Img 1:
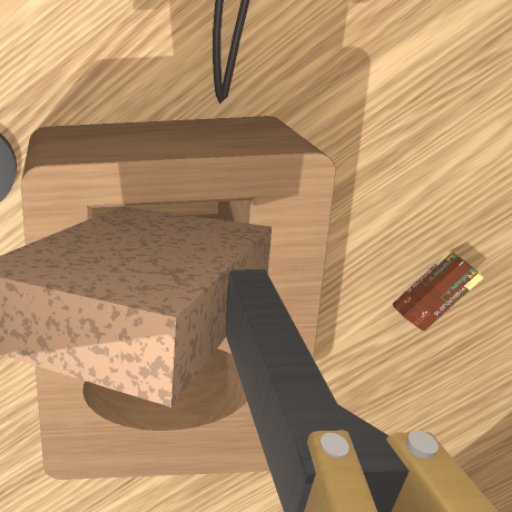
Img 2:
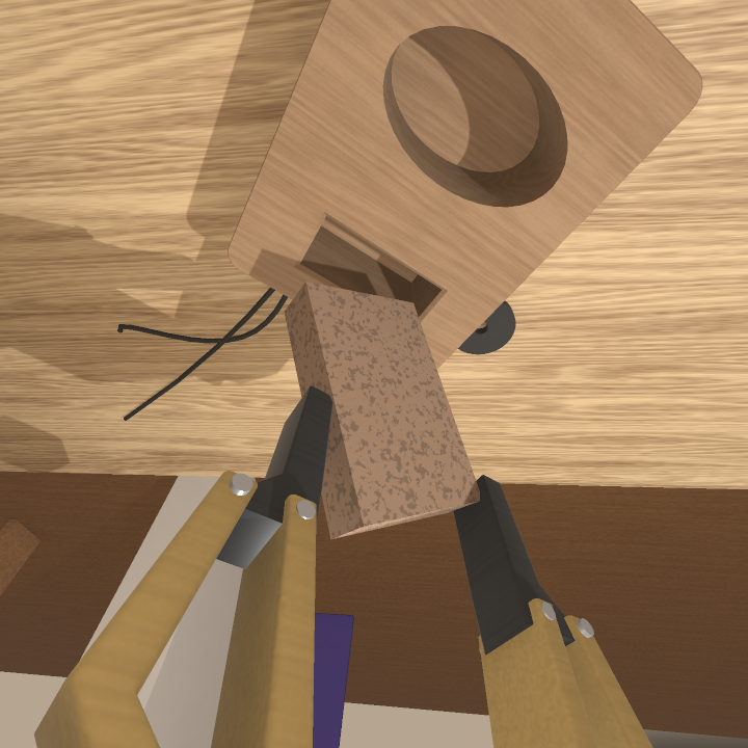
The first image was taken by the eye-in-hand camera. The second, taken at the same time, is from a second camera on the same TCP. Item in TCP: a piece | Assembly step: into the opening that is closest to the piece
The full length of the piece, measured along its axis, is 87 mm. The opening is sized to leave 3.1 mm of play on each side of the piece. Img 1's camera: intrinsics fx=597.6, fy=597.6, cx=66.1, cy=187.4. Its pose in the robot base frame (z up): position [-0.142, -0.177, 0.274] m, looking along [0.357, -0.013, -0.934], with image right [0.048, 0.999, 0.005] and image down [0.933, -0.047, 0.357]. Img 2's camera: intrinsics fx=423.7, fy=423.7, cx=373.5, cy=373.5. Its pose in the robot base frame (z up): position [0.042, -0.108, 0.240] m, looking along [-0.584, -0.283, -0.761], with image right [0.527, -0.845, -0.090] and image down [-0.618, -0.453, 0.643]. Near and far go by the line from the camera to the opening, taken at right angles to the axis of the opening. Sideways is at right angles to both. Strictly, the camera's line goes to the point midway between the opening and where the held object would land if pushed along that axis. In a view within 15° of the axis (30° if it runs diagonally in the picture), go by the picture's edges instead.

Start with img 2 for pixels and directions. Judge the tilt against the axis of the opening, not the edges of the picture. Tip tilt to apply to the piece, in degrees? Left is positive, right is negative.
-24°
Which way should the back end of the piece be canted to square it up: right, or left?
It should be canted left.
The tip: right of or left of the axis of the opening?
Left
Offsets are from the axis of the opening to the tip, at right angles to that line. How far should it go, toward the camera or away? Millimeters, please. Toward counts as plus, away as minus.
+4.9 mm
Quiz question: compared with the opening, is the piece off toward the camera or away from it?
Away from it
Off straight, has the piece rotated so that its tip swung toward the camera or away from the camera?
Toward the camera
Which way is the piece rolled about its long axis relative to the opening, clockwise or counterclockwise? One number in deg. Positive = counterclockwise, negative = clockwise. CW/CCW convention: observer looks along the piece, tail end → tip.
-1
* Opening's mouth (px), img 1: [171, 236]
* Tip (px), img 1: [190, 243]
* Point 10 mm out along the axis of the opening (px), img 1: [175, 248]
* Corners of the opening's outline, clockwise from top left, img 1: [91, 209], [252, 202], [247, 263], [94, 270]
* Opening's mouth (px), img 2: [371, 278]
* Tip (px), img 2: [352, 306]
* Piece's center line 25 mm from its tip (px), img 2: [366, 359]
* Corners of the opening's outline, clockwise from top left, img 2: [325, 217], [442, 291], [409, 330], [299, 265]
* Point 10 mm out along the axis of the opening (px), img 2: [368, 289]
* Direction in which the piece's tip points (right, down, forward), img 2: [-0.25, -0.89, 0.39]
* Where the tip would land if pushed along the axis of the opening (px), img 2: [357, 285]
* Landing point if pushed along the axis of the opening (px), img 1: [180, 221]
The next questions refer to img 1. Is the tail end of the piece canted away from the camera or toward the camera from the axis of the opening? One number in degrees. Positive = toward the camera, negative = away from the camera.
23
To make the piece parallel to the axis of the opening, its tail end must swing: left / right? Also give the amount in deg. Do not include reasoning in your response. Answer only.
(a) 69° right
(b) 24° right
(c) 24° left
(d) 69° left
b
